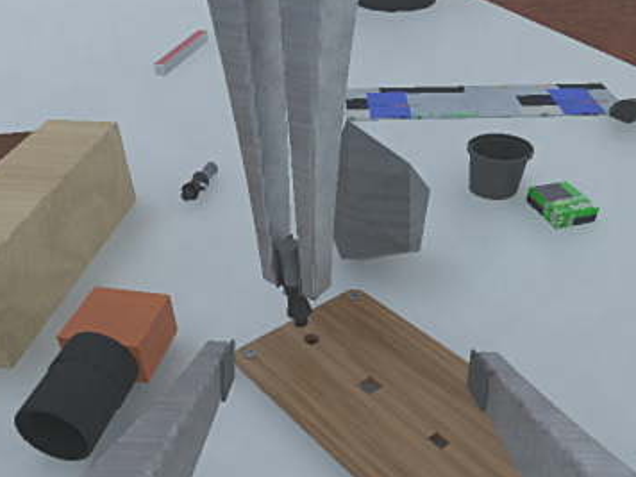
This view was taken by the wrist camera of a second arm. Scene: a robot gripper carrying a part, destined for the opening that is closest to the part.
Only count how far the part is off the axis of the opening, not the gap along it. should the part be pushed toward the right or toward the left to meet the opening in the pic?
toward the right
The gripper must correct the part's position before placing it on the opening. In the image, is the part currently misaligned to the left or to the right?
To the left
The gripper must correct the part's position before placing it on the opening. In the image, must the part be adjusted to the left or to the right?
To the right
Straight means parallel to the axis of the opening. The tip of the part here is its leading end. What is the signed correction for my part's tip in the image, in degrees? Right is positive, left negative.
-5°
